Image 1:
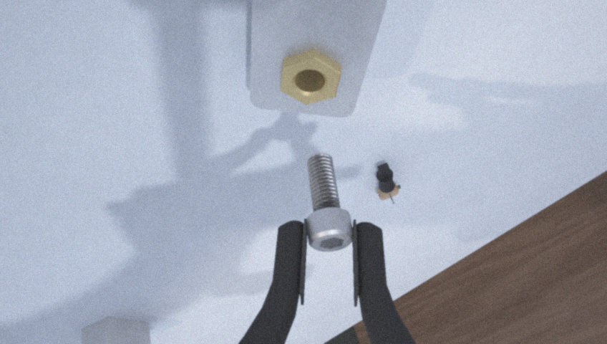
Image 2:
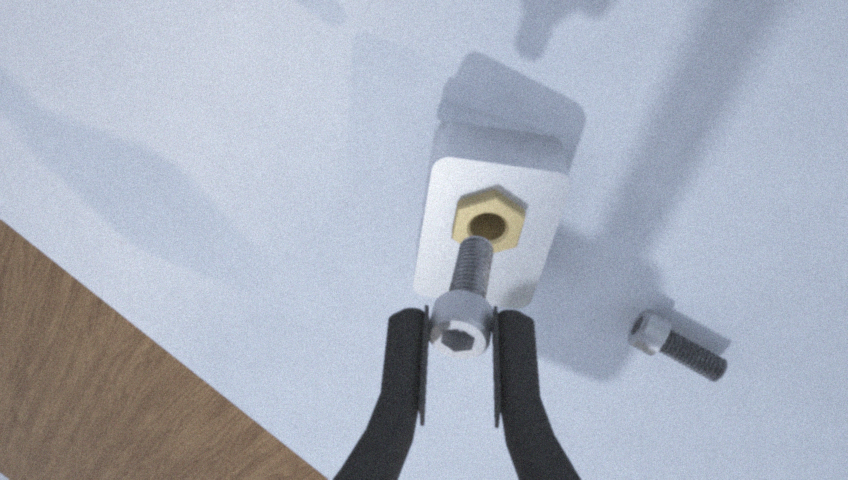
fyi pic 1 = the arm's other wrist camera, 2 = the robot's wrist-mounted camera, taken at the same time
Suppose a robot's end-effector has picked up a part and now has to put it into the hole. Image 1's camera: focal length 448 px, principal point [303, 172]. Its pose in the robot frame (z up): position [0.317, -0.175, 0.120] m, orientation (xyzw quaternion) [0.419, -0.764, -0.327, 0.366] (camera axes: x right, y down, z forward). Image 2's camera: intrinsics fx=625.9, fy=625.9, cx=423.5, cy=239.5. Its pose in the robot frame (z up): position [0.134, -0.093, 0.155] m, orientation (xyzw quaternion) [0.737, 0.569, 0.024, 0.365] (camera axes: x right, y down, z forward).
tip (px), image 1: [319, 160]
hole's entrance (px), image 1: [309, 82]
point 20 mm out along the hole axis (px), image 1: [307, 132]
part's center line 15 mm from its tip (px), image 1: [325, 202]
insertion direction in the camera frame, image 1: [0.05, -0.82, 0.57]
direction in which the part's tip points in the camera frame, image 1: [-0.10, -0.82, 0.56]
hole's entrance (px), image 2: [487, 229]
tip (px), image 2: [476, 248]
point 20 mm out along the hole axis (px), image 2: [489, 282]
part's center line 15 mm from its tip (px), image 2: [467, 294]
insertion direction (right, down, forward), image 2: [0.05, -0.65, 0.76]
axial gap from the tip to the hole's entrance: 21.1 mm
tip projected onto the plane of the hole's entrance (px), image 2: [475, 193]
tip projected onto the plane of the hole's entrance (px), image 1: [321, 108]
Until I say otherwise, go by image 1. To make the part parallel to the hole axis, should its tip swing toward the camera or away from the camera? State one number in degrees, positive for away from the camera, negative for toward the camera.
0
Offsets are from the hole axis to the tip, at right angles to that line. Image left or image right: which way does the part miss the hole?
Image right
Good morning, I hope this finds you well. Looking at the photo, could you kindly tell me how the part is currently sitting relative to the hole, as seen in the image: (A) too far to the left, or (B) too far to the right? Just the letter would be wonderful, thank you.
B
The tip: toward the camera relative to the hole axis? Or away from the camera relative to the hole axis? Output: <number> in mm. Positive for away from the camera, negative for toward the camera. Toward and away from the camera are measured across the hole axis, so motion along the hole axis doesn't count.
11.3
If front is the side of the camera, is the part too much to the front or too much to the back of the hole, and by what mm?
Too much to the back, 11.3 mm.
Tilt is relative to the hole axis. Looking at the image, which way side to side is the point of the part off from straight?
Left
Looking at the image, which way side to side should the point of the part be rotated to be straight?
Right
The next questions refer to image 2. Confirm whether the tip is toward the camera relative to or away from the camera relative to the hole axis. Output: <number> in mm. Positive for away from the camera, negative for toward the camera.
-11.6
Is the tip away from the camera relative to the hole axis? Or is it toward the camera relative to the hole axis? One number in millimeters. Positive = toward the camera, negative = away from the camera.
11.6
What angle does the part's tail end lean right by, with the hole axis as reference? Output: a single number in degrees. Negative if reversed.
-8
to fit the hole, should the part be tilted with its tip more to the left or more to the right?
left
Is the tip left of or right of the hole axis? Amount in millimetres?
2.8 mm left
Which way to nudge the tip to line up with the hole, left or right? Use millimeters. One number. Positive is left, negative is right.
-2.8
